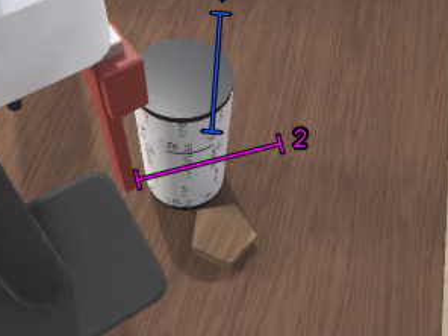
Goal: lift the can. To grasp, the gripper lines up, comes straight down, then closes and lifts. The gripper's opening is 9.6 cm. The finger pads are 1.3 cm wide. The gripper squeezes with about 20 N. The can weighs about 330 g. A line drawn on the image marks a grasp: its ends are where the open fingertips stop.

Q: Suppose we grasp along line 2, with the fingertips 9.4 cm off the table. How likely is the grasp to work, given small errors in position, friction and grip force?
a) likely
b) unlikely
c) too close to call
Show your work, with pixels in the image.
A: Open fingertips: (137, 179) and (280, 143)
Way in: clear.
Between the pads: nothing. They close 0.9 cm to the side of it.
Answer: b
